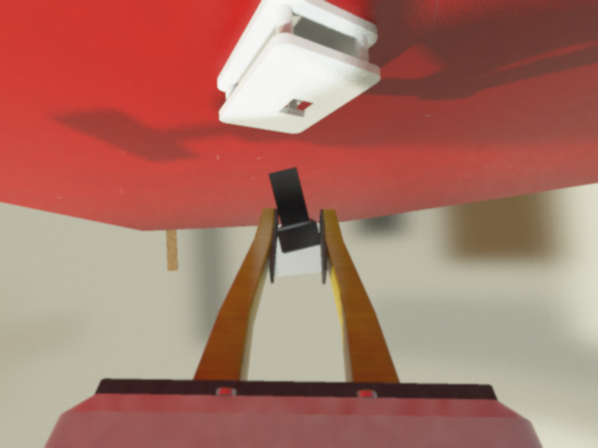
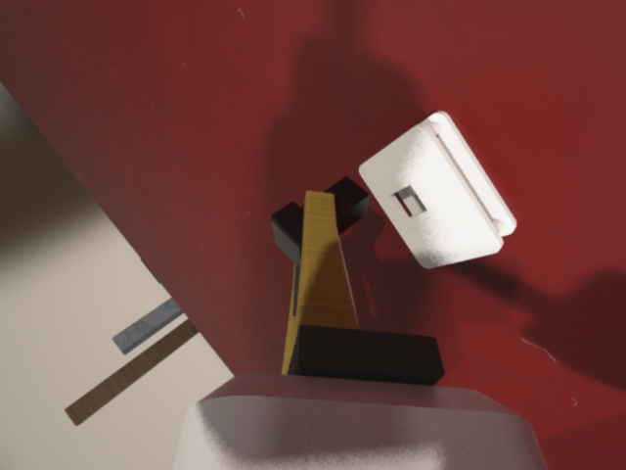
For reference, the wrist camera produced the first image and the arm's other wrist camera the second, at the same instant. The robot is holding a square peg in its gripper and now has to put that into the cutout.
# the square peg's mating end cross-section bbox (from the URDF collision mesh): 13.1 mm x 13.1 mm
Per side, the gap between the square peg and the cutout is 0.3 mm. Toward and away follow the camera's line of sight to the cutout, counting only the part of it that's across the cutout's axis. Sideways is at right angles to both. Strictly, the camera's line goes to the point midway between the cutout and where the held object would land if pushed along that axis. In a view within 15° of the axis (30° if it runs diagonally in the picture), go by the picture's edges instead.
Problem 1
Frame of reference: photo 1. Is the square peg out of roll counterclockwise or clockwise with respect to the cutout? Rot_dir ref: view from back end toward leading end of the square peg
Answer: Counterclockwise

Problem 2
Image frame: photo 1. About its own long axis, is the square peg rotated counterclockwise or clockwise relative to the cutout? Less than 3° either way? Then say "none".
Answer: Counterclockwise

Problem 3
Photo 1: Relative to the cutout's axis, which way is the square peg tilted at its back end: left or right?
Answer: Right

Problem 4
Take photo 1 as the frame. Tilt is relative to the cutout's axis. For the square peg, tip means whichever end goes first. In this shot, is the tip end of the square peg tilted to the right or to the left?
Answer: It's tilted to the left.

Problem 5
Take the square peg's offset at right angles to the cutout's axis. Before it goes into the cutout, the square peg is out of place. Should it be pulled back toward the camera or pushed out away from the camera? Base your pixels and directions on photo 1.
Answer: Pulled back

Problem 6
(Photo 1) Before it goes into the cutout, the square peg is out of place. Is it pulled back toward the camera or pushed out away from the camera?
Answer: Pushed out

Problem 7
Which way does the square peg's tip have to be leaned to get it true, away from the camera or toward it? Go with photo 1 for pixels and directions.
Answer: Away
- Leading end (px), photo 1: (282, 171)
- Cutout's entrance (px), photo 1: (299, 108)
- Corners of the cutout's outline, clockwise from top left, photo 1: (277, 112), (293, 98), (321, 104), (304, 117)
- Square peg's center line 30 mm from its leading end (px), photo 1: (298, 233)
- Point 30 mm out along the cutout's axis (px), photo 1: (303, 178)
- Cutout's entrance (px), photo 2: (407, 203)
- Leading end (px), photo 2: (356, 195)
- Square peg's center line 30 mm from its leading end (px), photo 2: (300, 236)
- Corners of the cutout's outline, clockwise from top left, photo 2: (389, 195), (410, 184), (427, 210), (405, 220)
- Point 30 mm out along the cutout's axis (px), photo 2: (368, 237)
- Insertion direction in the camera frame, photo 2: [0.67, -0.51, 0.54]
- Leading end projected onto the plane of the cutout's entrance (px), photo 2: (388, 172)
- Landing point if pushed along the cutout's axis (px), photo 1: (279, 122)
